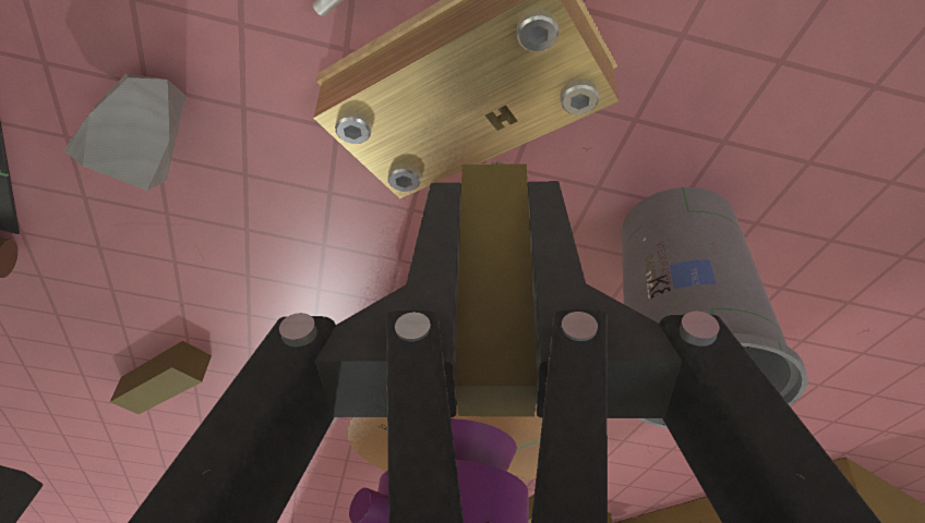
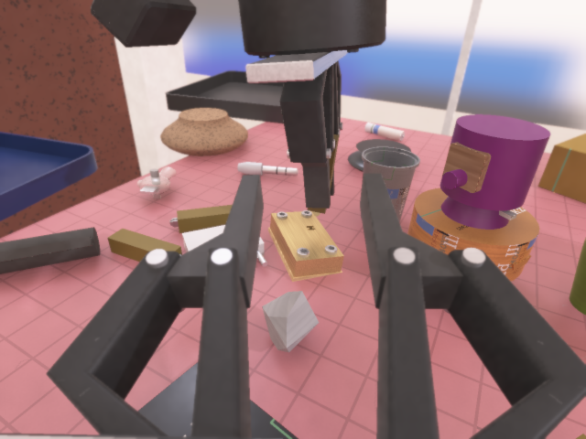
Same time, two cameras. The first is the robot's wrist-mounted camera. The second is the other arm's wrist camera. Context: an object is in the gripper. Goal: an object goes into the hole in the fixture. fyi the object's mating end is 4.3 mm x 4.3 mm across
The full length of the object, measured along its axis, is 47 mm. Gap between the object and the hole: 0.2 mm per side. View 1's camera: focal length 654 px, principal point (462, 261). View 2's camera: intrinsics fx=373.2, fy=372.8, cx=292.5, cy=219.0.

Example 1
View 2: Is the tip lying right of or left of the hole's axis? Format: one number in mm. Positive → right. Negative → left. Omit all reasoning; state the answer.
2.3
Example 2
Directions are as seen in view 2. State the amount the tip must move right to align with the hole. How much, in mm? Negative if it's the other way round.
-2.3
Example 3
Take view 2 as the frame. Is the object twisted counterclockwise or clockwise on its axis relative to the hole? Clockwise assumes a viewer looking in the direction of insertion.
clockwise
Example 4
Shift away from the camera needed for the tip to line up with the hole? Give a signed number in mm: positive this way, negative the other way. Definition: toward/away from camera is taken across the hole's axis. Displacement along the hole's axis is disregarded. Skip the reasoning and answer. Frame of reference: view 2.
1.7
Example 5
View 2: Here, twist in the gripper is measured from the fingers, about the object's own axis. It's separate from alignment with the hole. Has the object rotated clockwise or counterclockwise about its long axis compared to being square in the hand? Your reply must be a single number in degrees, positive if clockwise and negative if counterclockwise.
0.0
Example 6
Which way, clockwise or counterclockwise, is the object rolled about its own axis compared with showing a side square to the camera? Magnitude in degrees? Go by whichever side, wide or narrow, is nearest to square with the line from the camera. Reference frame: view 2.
Can't tell exactly from this view: probably between 24.0° clockwise and 39.0° counterclockwise. I'd look again from closer, or from another side.
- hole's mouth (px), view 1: (501, 118)
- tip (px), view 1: (494, 164)
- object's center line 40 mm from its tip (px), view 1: (495, 358)
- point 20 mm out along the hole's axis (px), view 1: (502, 196)
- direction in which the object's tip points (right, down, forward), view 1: [0.02, -0.81, 0.59]
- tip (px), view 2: (316, 215)
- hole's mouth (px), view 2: (310, 227)
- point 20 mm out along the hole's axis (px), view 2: (315, 198)
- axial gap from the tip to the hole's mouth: 9.9 mm
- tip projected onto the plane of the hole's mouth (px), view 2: (314, 229)
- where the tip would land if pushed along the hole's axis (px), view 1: (493, 128)
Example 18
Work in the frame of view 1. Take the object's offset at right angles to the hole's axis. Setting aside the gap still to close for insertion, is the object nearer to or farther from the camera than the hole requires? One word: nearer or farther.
farther
